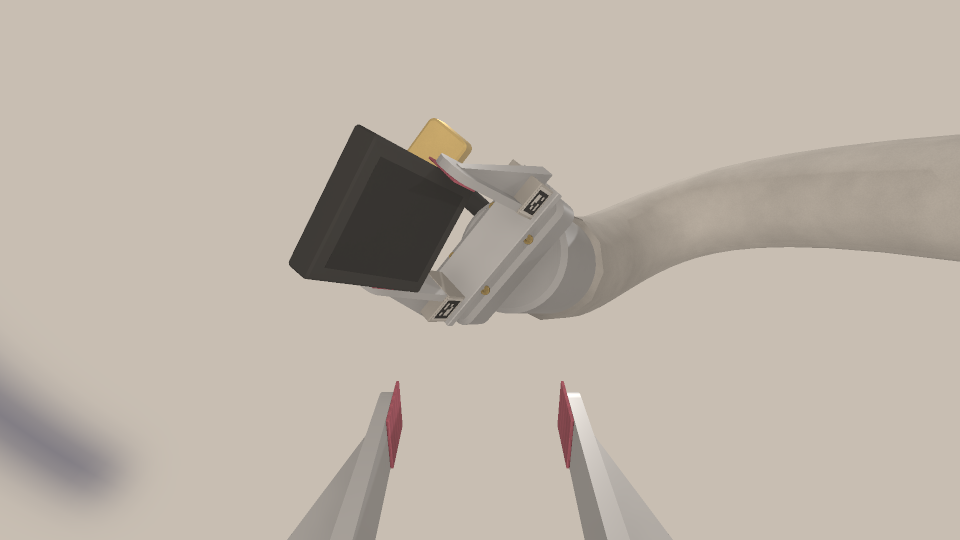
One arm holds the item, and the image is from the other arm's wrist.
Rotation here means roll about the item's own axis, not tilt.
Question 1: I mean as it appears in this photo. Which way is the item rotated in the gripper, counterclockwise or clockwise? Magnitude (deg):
Counterclockwise, 12 degrees

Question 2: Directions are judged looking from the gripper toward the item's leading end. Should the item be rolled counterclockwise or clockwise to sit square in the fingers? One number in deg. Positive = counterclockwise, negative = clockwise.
12

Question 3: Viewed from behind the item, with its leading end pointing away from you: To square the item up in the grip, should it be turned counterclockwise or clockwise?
Counterclockwise
